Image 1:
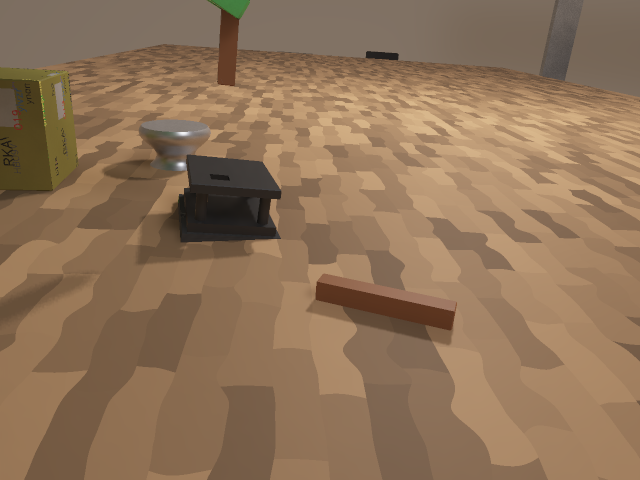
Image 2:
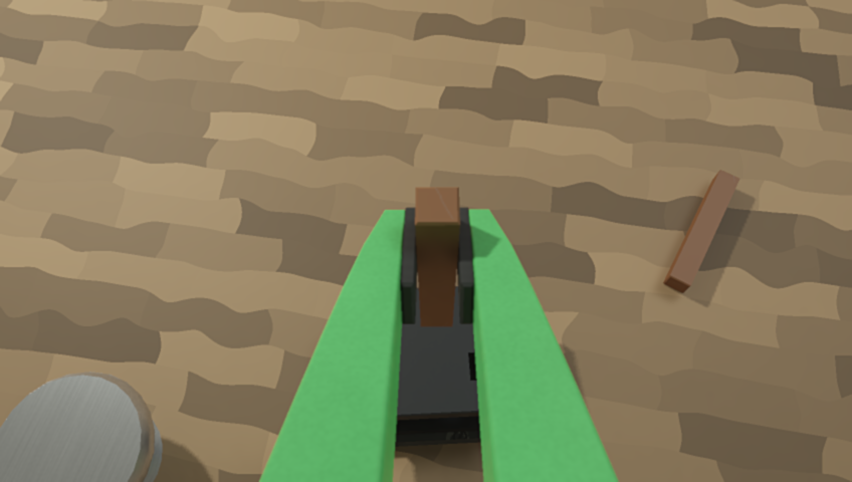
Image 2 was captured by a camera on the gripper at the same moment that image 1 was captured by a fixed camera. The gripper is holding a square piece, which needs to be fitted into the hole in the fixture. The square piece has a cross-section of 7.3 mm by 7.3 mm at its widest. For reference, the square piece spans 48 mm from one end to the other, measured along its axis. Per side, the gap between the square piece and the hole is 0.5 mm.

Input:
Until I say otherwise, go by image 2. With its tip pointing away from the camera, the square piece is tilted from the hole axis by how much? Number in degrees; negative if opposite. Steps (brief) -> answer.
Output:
Tip at (436, 312)
30 mm back along its center line: (437, 253)
If it were straight, that would be at (436, 248)
The difference has a component of 4.8 px towards the camera
At about 4.64 px/mm, that's 4.8 / 4.64 = 1.0 mm
Its back end leans asin(1.0 / 30) = 2° that way, so its tip points away from the camera
Final answer: 2
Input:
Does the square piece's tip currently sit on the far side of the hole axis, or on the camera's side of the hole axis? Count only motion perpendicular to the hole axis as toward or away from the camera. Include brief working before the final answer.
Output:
Image 2: tip at (436, 312), hole at (483, 365)
Image 1: tip at (225, 84), hole at (219, 177)
Let g be the gap along the axis, d the offset away from image 2's camera, and s the offset to the right in image 2
s ≈ -13.1 mm
In image 2 it looks 9.6 mm out along the axis: 0.33 g + 0.94 d + 0.1 s = 9.6
In image 1 it looks 40.6 mm out along the axis: 0.96 g - 0.01 d - 0.27 s = 40.6
Solving: g = 38.6 mm, d = -1.9 mm
Final answer: Camera's side
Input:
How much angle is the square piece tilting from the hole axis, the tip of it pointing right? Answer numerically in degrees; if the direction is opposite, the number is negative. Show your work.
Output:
Tip at (436, 312)
30 mm back along its center line: (437, 253)
If it were straight, that would be at (436, 248)
The difference has a component of 1.6 px right
At about 5.3 px/mm, that's 1.6 / 5.3 = 0.3 mm
Its back end leans asin(0.3 / 30) = 1° that way, so its tip points left
Final answer: -1
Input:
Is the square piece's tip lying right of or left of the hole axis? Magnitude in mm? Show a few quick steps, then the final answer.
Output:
Tip at (436, 312), hole at (483, 365)
Gap along the axis ≈ 38.4 mm
Pushed straight in, it lands at (437, 367)
Its miss has a component of 46.5 px left
Scale that way ≈ 3.54 px/mm
Offset = 46.5 / 3.54 = 13.1 mm
Final answer: Left, 13.1 mm
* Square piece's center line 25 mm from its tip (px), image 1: (229, 23)
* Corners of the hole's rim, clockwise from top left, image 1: (209, 173), (228, 175), (230, 180), (211, 179)
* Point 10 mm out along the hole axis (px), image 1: (221, 155)
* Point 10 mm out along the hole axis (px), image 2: (486, 353)
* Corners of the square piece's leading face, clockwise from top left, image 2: (422, 299), (450, 299), (450, 325), (422, 325)
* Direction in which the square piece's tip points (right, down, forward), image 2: [0.01, 0.47, 0.88]
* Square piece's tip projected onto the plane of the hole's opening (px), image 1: (217, 169)
